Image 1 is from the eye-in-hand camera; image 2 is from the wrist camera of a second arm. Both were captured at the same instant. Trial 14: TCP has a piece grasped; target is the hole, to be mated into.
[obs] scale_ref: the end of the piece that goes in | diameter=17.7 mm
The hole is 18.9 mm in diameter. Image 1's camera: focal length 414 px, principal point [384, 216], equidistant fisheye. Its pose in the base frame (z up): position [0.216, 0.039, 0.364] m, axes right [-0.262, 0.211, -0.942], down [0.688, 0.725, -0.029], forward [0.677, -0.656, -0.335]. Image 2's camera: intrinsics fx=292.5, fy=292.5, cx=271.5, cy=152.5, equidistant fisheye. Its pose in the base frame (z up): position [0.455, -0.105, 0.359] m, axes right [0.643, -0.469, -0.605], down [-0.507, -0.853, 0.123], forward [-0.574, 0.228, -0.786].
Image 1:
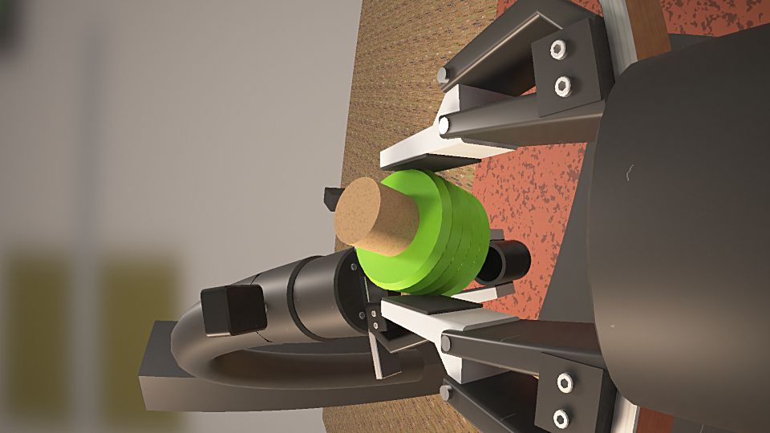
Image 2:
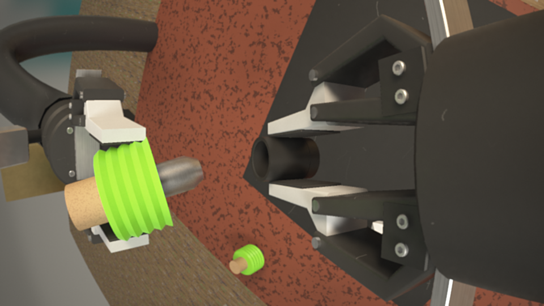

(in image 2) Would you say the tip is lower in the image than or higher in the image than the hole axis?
lower
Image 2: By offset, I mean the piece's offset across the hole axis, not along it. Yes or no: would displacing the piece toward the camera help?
Yes
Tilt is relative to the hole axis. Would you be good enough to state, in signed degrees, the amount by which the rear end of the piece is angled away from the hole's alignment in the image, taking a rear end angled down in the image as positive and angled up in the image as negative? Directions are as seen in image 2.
+15°
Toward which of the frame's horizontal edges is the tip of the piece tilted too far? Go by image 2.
Toward the top edge
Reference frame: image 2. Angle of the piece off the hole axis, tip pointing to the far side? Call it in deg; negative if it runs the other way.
-3
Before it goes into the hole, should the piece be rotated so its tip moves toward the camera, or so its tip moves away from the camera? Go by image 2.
It should be rotated so its tip moves away from the camera.
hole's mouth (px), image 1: [486, 263]
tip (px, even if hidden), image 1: [471, 253]
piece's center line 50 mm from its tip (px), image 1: [395, 225]
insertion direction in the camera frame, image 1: [0.72, 0.02, 0.70]
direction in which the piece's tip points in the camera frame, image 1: [0.70, 0.28, 0.65]
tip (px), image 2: [199, 169]
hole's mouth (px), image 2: [260, 159]
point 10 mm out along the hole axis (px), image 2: [242, 159]
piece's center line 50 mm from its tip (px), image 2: [107, 197]
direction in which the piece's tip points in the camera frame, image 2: [0.86, -0.27, 0.43]
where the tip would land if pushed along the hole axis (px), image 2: [250, 167]
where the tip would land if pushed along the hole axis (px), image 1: [503, 250]
